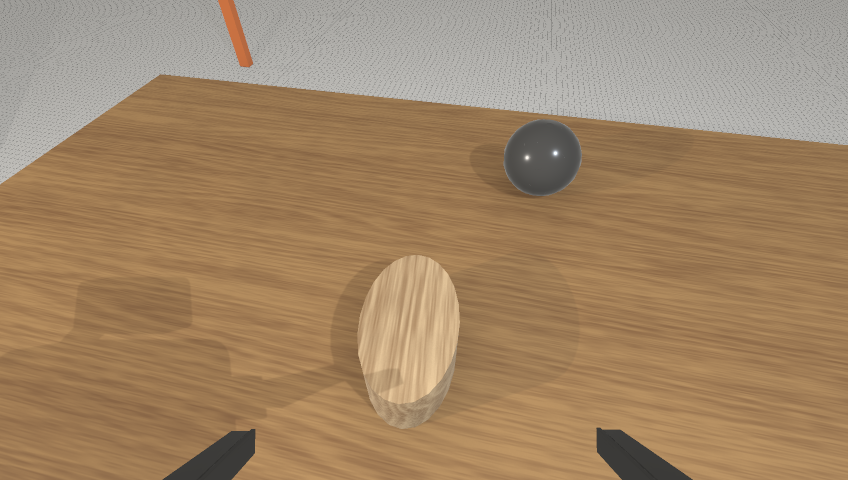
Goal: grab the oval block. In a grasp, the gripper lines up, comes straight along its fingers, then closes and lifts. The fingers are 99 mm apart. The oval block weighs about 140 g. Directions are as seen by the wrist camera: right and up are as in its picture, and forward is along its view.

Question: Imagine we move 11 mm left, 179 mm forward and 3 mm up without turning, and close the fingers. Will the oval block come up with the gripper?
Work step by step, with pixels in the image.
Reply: Open fingertips: [342, 315] and [477, 314]
Their height above the table: 17 mm
Way in: clear.
The fingers overlap it by 35 mm from their tips.
Width at the pads: 65 mm
Once gripped, the pads press on it head-on.
Weight: about 140 g
Center of mass: [410, 334]
The pads can hold that.
Answer: Yes
